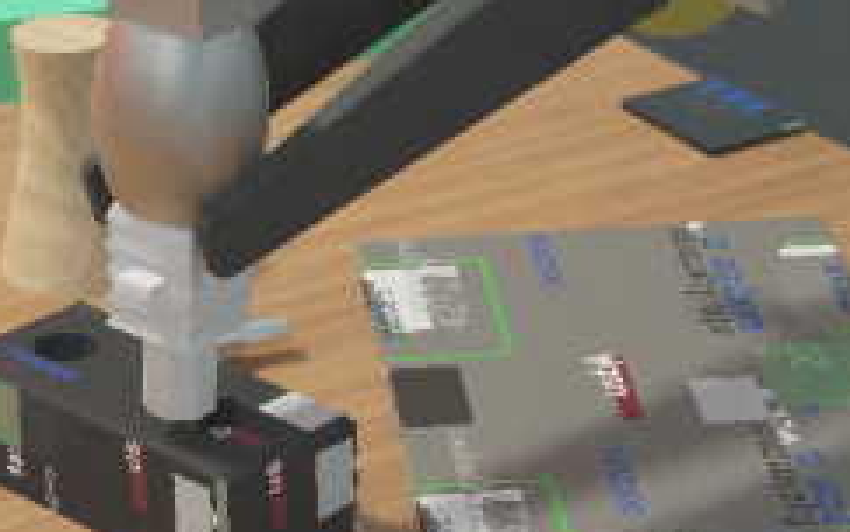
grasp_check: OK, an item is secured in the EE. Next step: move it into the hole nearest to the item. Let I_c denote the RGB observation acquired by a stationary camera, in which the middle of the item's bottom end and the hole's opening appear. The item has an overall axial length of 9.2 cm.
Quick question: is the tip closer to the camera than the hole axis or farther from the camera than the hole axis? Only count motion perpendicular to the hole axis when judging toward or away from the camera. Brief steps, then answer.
Tip at (180, 404), hole at (218, 411)
Gap along the axis ≈ 4.4 mm
Pushed straight in, it lands at (181, 429)
Its miss has a component of 16.6 px closer to the camera
Scale that way ≈ 2.84 px/mm
Offset = 16.6 / 2.84 = 5.8 mm
=> closer
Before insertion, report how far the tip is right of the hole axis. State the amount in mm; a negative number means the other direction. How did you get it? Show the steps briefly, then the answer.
Tip at (180, 404), hole at (218, 411)
Gap along the axis ≈ 4.4 mm
Pushed straight in, it lands at (181, 429)
Its miss has a component of 38.0 px left
Scale that way ≈ 6.28 px/mm
Offset = 38.0 / 6.28 = 6.1 mm
=> -6.1
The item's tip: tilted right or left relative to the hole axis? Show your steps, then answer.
Tip at (180, 404)
50 mm back along its center line: (181, 114)
If it were straight, that would be at (164, 111)
The difference has a component of 16.8 px right
At about 6.62 px/mm, that's 16.8 / 6.62 = 2.5 mm
Its rear end leans asin(2.5 / 50) = 3° that way, so its tip points left
=> left
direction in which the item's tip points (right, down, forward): [-0.07, 0.86, 0.50]
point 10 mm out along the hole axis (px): (215, 355)
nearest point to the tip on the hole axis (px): (217, 386)
